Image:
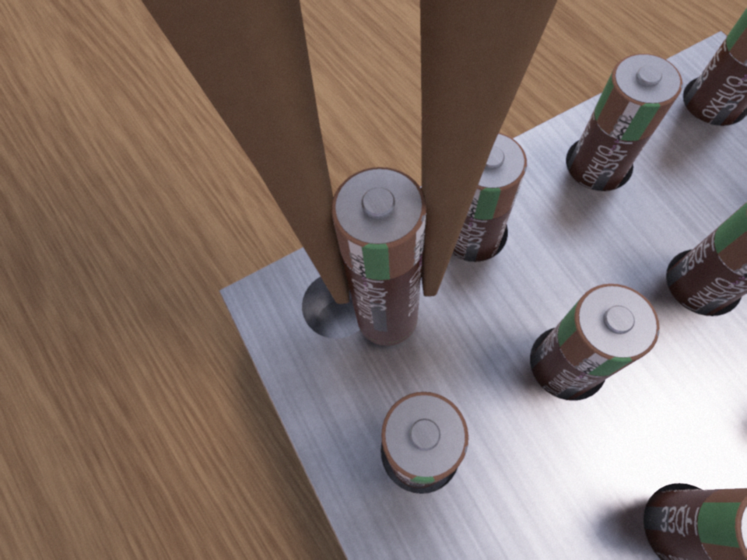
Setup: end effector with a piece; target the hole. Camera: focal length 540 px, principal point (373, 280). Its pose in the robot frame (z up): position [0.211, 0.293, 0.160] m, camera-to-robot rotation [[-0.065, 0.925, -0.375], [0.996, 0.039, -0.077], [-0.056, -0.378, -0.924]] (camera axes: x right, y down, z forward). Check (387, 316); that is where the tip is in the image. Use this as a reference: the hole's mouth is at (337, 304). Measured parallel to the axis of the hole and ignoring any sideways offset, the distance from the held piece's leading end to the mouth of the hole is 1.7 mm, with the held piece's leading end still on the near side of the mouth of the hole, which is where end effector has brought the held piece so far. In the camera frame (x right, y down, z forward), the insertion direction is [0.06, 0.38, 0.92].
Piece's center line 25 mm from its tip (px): (383, 273)
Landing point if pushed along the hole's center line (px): (387, 319)
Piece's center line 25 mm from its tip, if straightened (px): (383, 275)

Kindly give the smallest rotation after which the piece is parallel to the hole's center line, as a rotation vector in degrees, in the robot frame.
[0, 1, 0]

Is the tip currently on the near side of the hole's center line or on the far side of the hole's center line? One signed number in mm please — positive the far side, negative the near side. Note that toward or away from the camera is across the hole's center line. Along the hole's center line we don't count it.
-6.6

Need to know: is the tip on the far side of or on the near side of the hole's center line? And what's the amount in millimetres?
6.6 mm to the near side

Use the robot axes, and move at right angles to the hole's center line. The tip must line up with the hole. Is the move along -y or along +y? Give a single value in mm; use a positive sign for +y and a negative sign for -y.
-12.4

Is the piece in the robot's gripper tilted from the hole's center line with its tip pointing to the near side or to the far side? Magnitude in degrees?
1 degree to the near side

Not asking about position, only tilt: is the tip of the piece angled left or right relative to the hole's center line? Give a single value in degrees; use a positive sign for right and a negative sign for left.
-1
